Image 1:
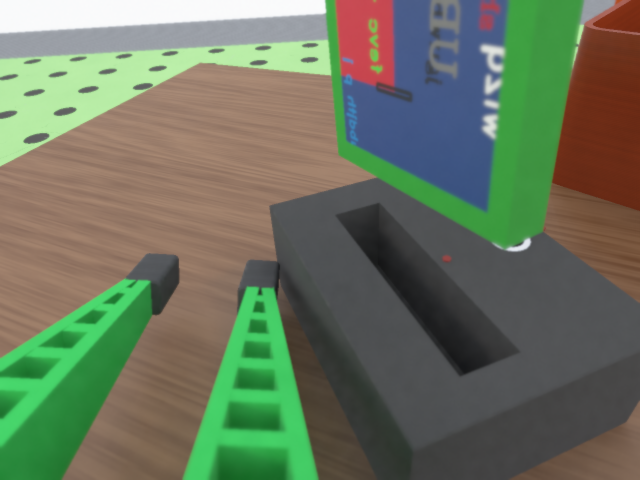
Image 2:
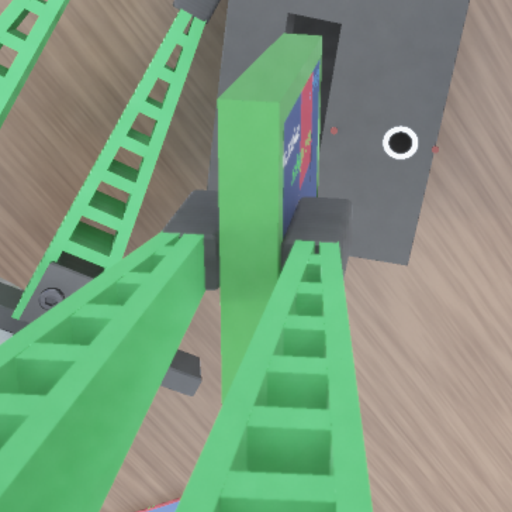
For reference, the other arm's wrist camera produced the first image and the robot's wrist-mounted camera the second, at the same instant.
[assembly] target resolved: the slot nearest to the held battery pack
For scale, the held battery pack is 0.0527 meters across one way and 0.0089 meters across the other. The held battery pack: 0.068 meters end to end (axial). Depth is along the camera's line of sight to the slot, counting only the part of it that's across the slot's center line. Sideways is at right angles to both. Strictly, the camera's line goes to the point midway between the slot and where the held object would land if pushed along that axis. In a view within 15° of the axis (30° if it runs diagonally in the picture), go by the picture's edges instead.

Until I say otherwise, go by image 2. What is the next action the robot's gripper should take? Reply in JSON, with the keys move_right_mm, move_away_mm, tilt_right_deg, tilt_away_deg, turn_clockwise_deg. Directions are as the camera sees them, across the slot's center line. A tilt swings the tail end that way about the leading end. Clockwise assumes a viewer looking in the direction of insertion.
{"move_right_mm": -2.2, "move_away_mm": 3.1, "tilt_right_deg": 2, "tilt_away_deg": 5, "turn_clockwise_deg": 8}
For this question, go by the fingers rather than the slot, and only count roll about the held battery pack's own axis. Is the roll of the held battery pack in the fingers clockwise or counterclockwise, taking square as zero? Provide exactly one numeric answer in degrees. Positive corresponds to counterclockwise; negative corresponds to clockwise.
0
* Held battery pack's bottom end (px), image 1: [421, 186]
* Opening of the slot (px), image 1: [411, 271]
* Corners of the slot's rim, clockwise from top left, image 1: [334, 214], [379, 202], [521, 352], [459, 376]
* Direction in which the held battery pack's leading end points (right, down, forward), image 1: [0.10, 0.83, 0.54]
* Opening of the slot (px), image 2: [298, 123]
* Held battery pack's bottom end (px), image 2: [300, 144]
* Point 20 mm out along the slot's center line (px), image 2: [288, 151]
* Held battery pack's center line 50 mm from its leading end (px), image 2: [267, 222]
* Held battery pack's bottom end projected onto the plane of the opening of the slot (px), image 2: [309, 116]
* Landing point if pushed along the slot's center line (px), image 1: [414, 261]
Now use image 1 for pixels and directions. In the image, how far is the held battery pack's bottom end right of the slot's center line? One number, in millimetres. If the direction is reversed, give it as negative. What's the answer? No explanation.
+0.7
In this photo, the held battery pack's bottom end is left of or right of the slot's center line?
Right
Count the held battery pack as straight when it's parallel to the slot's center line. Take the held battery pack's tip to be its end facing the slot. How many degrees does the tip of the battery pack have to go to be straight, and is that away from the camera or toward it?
4°, away from the camera
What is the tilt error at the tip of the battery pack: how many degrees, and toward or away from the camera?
4° toward the camera
